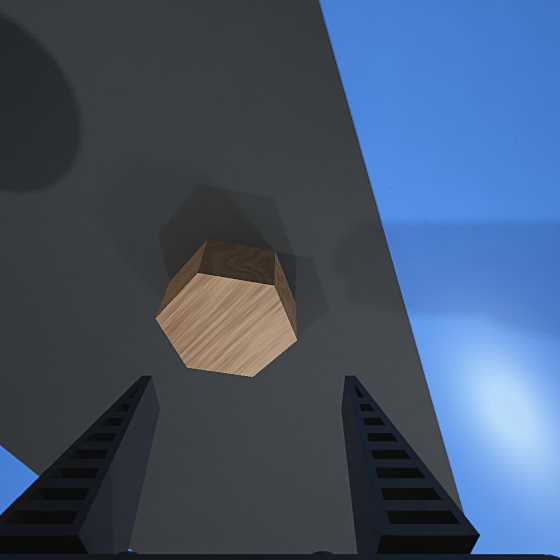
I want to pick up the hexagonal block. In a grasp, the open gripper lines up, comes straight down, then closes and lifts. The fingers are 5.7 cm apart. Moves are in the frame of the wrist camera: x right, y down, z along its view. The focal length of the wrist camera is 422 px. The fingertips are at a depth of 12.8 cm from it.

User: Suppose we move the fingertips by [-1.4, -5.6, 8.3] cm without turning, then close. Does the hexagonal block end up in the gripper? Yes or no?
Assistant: No
